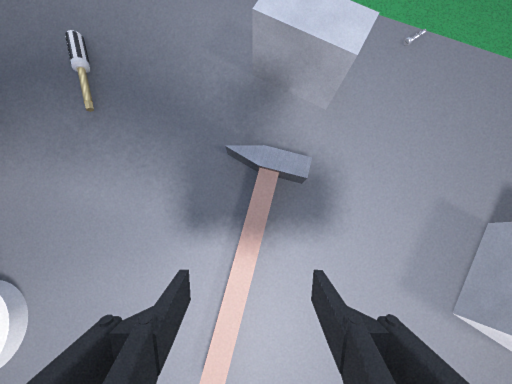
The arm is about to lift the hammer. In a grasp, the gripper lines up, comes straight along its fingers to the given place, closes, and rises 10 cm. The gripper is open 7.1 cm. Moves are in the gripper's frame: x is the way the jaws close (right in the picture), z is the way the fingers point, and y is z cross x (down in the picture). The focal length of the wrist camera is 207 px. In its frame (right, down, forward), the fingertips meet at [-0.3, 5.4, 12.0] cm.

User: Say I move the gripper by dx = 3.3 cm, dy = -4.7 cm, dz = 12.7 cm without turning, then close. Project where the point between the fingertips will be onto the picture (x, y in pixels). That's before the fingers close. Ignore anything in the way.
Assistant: [281, 175]

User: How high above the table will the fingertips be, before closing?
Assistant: 1.2 cm

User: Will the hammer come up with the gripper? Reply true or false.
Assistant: true
